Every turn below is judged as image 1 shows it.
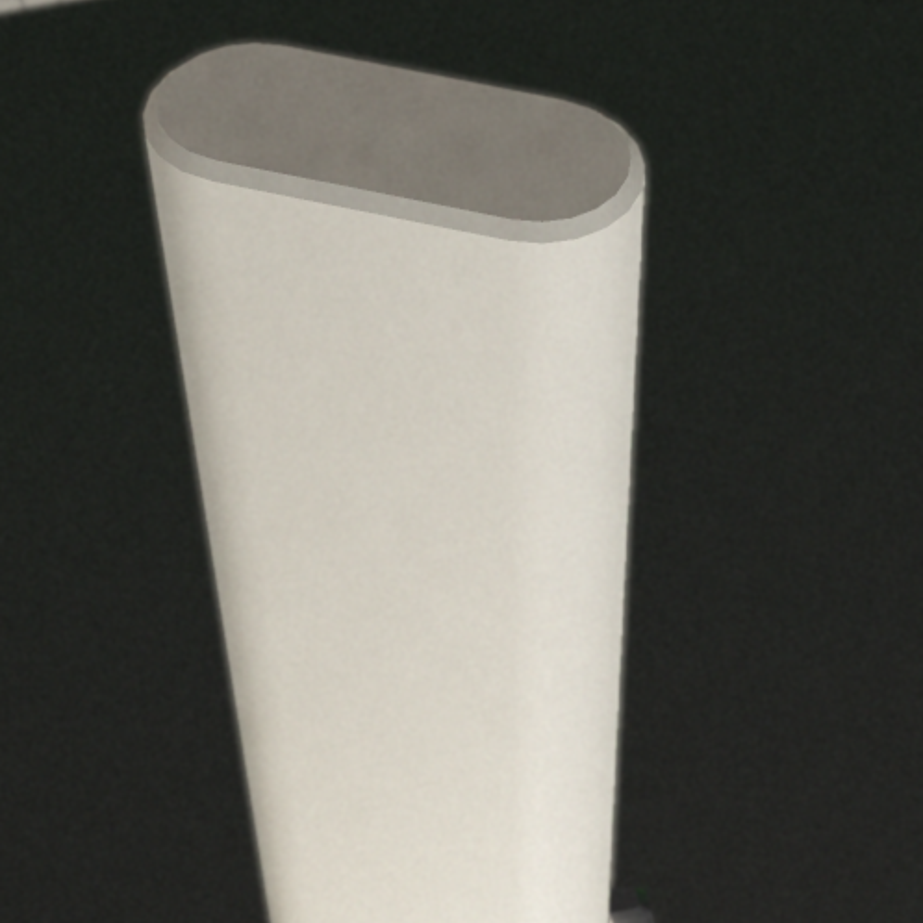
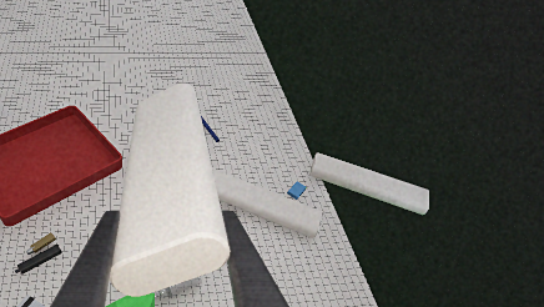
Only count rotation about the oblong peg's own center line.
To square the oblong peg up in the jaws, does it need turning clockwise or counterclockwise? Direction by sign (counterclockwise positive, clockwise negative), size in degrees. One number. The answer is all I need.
25
